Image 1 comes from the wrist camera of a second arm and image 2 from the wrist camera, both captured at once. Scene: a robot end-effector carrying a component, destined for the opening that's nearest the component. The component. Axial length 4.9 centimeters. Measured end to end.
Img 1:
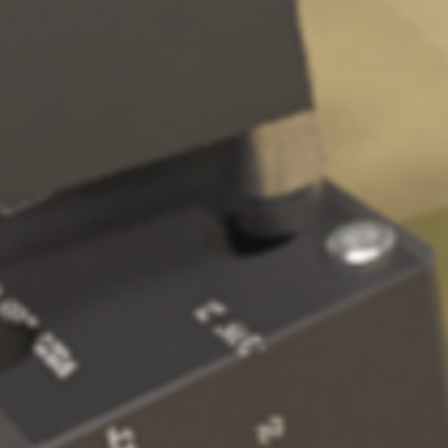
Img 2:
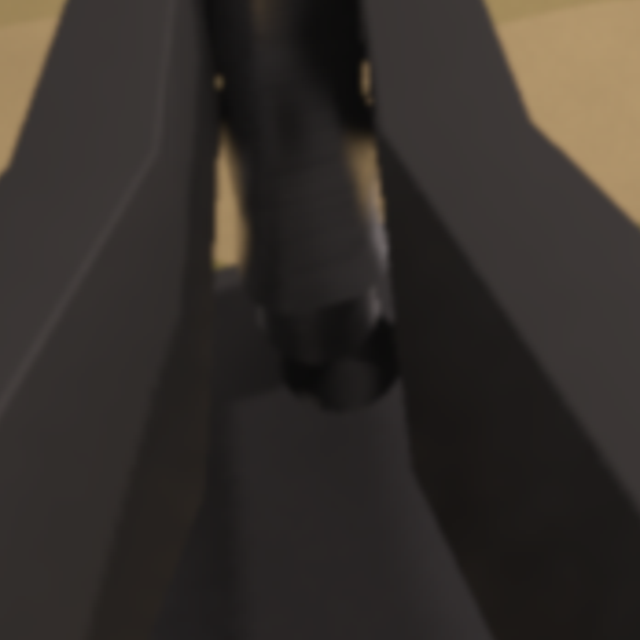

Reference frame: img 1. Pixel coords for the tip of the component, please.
(282, 213)
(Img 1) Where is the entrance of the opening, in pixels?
(252, 231)
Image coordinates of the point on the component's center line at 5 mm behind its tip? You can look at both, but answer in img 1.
(273, 167)
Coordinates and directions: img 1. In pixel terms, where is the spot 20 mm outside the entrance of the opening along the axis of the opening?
(213, 38)
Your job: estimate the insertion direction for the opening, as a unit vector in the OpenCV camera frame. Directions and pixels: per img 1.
[0.06, 0.86, 0.50]
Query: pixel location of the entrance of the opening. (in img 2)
(341, 354)
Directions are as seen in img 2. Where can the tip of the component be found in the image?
(318, 314)
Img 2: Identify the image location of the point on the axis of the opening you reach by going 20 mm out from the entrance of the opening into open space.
(313, 106)
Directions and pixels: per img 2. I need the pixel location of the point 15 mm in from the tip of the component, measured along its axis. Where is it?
(297, 135)
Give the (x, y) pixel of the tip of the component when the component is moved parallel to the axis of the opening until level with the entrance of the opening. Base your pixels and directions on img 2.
(318, 316)
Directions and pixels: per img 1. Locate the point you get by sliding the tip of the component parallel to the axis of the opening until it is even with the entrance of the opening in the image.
(282, 214)
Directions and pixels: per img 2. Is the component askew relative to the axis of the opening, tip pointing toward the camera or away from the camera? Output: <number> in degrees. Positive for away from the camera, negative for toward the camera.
0.0
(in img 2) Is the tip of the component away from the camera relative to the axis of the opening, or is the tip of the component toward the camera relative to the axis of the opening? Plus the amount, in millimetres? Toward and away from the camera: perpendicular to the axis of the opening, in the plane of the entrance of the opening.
3.4 mm away
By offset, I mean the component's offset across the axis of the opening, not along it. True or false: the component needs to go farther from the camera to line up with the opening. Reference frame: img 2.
False
